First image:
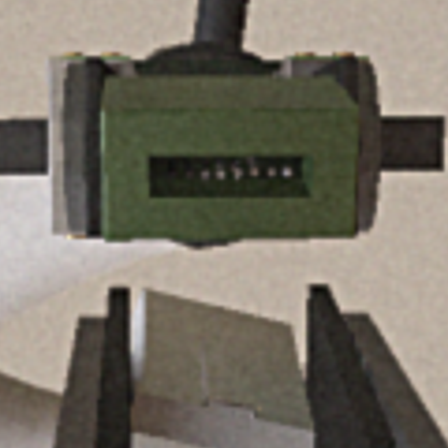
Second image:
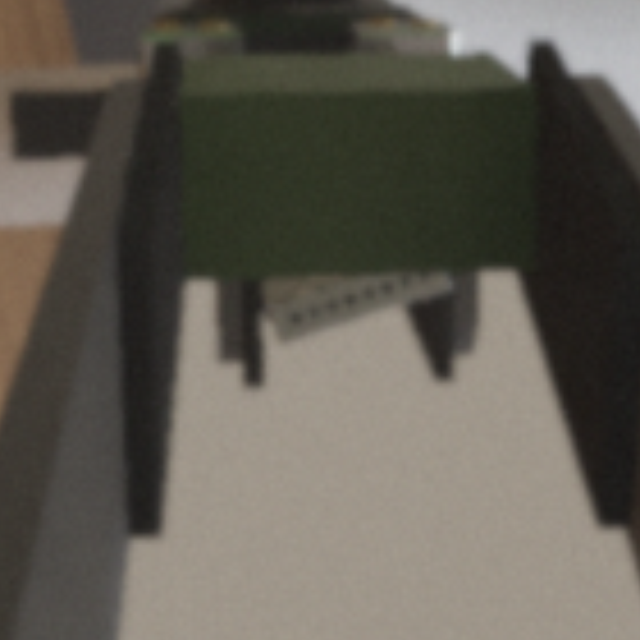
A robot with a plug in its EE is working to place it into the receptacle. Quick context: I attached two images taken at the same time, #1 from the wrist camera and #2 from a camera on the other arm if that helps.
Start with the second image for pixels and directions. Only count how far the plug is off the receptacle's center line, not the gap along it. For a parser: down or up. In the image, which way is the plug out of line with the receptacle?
down
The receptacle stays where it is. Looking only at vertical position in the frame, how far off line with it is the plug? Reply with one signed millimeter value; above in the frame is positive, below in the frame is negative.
-17.6 mm
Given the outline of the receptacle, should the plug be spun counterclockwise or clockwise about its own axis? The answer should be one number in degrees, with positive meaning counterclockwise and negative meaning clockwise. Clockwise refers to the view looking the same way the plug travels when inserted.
16
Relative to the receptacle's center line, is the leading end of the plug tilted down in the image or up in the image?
Up
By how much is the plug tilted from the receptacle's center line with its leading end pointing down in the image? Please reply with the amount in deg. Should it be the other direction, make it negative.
-10
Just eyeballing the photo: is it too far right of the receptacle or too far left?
It's too far right.
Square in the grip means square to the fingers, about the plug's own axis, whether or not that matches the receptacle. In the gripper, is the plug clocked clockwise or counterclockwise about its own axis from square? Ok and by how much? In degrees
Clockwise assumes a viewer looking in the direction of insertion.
16° clockwise
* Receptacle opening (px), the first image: (231, 176)
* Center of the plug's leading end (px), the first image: (212, 320)
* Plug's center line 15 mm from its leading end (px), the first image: (219, 386)
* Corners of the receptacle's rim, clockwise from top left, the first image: (148, 155), (313, 154), (312, 197), (148, 198)
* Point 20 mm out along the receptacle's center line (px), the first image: (243, 221)
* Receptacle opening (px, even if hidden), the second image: (338, 133)
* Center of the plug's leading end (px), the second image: (359, 296)
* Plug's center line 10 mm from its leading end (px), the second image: (351, 286)
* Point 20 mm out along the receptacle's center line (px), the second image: (324, 101)
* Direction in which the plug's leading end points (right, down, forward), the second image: [0.08, -0.04, -1.00]
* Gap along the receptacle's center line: 1.8 mm
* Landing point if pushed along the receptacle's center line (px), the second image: (361, 301)
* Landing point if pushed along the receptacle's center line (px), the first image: (211, 315)
